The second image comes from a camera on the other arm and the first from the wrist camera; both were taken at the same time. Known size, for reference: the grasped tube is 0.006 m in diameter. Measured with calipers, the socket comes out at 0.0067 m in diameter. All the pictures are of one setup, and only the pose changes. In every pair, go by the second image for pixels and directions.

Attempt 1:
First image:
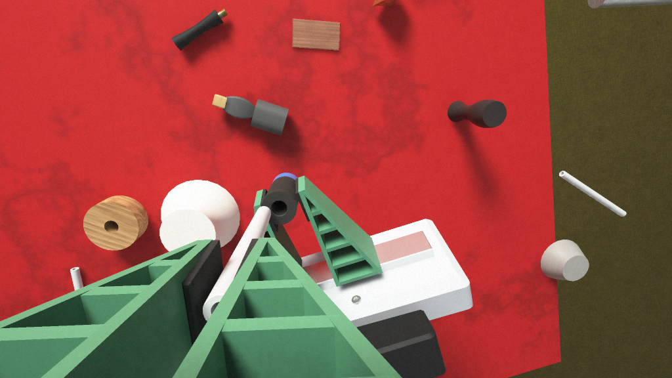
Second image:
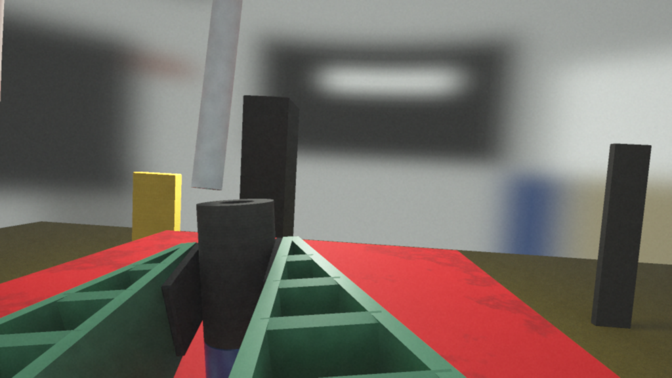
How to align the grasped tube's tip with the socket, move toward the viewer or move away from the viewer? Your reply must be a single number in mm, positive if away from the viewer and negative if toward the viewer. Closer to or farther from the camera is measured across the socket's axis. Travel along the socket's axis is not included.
-2.7

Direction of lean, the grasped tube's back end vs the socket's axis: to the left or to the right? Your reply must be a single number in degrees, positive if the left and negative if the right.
-9
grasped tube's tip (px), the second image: (206, 188)
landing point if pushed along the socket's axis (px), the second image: (207, 202)
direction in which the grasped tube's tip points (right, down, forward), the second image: [-0.09, 0.99, -0.07]

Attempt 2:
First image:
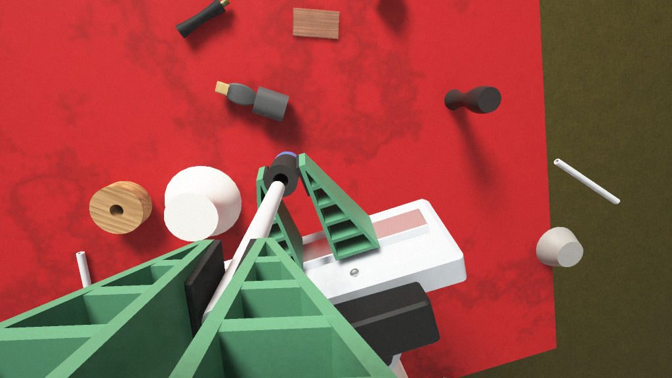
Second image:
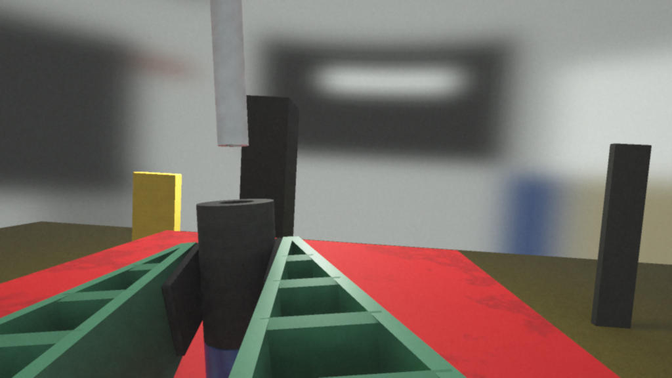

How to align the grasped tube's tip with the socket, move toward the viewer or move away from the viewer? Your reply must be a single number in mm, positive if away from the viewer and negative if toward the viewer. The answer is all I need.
0.0

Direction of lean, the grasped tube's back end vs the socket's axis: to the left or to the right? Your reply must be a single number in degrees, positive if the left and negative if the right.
0
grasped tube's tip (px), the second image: (233, 145)
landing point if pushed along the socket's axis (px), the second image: (236, 202)
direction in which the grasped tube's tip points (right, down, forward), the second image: [0.03, 1.00, 0.05]
